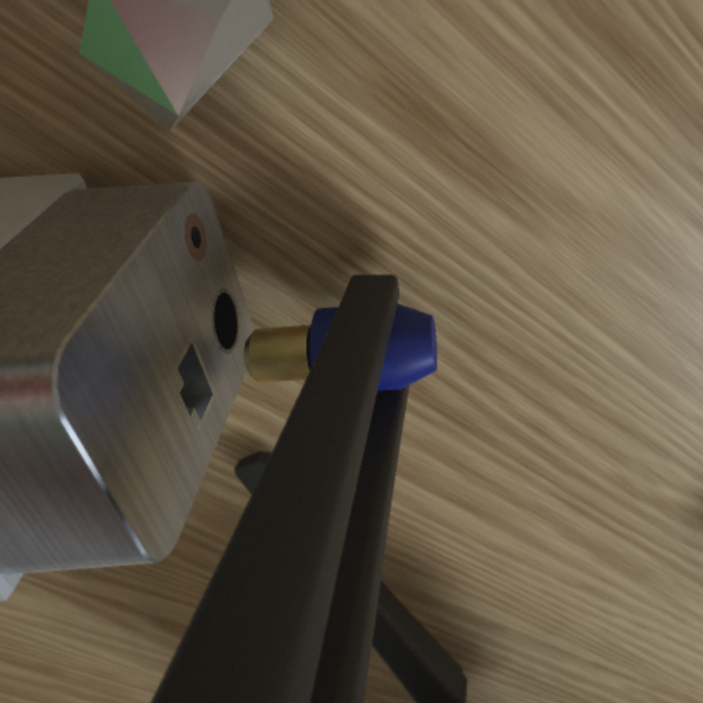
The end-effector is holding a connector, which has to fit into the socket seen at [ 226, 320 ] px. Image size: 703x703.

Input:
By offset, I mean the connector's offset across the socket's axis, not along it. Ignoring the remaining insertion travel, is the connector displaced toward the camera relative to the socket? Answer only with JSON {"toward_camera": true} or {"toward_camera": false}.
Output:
{"toward_camera": false}

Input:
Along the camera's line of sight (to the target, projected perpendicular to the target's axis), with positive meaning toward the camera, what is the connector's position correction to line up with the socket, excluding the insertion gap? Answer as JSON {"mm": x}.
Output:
{"mm": 1.8}

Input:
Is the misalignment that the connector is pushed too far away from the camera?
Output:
Yes

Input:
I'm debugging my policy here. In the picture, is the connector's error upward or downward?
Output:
Downward
